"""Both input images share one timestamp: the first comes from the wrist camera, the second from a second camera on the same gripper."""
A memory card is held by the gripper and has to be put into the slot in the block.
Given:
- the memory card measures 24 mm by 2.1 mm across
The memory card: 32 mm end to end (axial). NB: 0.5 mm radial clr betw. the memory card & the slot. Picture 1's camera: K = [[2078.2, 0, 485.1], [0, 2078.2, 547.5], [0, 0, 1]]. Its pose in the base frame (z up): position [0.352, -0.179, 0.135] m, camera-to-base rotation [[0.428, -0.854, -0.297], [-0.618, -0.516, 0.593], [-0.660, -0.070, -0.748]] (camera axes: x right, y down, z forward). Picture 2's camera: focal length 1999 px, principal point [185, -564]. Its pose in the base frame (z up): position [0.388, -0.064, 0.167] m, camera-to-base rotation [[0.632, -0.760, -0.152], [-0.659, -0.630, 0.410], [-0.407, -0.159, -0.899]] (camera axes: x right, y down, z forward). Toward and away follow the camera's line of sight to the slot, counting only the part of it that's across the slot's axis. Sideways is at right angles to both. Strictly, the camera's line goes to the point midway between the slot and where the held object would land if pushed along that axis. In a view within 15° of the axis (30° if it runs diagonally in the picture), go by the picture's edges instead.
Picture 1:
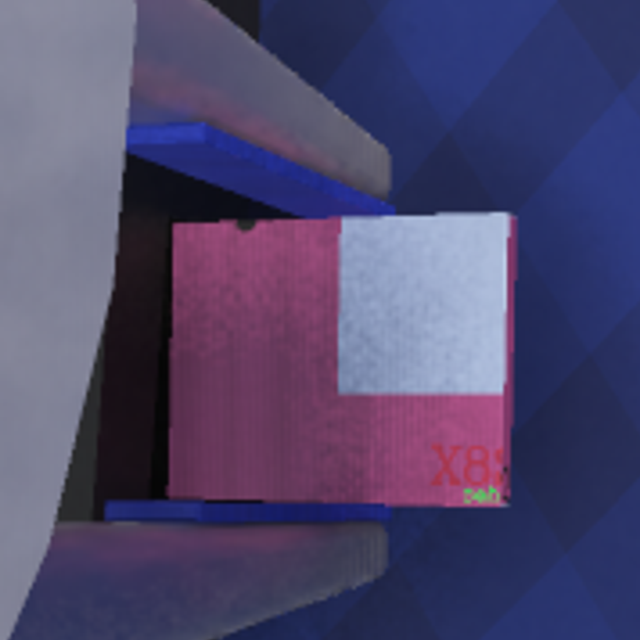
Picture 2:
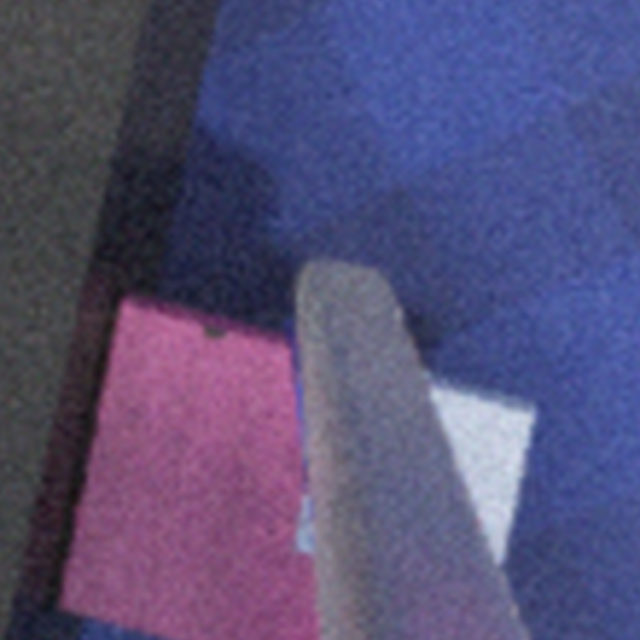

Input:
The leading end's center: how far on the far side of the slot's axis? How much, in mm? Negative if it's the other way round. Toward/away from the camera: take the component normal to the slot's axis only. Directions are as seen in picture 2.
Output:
0.0
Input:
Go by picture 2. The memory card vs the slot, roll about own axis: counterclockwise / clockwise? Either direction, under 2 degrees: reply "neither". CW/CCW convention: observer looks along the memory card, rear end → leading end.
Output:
counterclockwise
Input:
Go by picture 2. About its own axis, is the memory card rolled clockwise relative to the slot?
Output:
no
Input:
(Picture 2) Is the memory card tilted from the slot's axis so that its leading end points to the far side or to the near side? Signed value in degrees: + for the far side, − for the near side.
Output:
-16
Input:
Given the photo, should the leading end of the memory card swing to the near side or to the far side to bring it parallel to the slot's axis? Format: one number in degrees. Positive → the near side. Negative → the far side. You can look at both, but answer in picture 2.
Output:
-16
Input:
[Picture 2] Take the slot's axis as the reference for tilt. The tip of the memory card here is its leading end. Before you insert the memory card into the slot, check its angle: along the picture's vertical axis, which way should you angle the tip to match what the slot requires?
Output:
Up
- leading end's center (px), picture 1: [175, 361]
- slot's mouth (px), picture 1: [171, 360]
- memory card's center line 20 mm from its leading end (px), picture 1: [378, 361]
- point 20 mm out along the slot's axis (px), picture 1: [330, 351]
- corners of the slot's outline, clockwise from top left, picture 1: [168, 217], [194, 224], [175, 502], [148, 499]
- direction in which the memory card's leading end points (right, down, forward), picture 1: [-0.91, -0.04, 0.41]
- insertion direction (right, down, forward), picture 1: [-0.75, -0.02, 0.66]
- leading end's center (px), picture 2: [92, 448]
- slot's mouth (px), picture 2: [86, 443]
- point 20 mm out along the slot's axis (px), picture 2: [321, 548]
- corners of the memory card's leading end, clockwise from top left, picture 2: [126, 292], [64, 591], [58, 606], [121, 303]
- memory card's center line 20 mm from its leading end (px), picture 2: [344, 519]
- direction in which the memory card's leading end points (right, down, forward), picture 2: [-0.97, -0.20, 0.14]
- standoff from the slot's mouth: 0.6 mm
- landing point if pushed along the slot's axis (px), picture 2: [86, 445]
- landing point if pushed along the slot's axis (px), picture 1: [171, 361]
